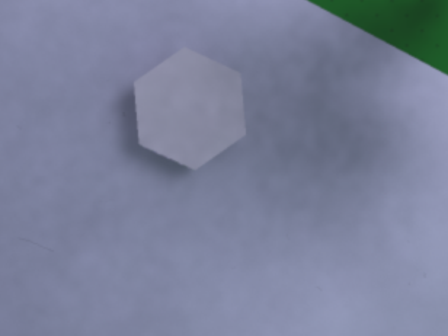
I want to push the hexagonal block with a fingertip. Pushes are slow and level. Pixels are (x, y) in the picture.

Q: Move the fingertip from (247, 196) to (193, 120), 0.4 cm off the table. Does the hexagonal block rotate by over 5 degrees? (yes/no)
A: no
